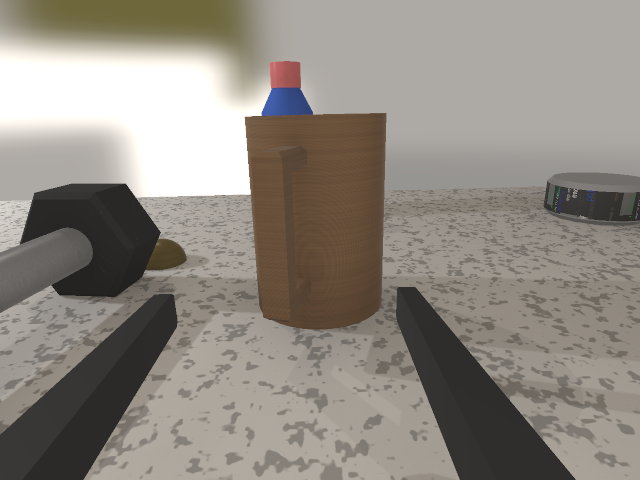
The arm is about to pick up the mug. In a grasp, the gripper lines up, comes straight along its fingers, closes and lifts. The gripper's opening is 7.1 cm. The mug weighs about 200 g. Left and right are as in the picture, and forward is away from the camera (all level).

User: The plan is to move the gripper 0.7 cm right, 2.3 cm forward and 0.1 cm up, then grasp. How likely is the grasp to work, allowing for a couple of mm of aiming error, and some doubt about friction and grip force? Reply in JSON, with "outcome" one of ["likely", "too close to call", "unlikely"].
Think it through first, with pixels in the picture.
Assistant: Open fingertips: (214, 277) and (402, 271)
Their height above the table: 4.2 cm
Way in: clear.
Between the pads: nothing. They close 0.4 cm short of it.
Answer: {"outcome": "unlikely"}

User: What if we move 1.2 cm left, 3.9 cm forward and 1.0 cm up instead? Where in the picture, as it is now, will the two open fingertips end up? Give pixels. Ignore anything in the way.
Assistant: (176, 242) and (351, 237)

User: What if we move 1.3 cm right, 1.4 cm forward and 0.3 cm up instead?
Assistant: (224, 281) and (425, 275)
